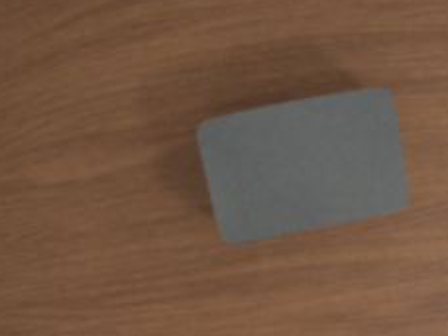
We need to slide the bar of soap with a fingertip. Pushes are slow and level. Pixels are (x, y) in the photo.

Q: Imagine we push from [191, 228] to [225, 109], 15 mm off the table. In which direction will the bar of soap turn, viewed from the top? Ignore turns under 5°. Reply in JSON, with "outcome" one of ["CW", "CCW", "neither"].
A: {"outcome": "CW"}
